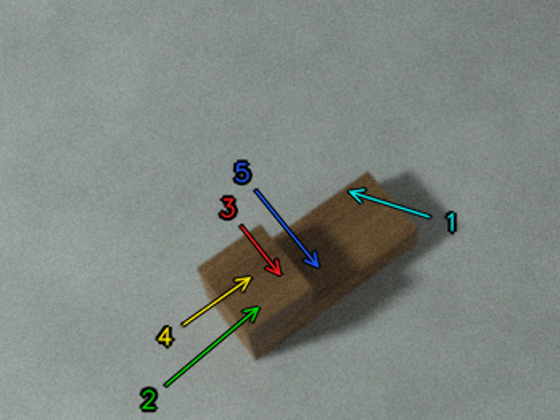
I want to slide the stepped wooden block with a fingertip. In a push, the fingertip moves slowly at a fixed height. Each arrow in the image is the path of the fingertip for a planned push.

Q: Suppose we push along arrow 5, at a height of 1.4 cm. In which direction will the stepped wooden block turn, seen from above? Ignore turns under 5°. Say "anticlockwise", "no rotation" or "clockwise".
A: clockwise

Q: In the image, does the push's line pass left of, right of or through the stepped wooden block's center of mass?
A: Right of it

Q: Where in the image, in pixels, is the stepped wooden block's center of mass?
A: [295, 270]
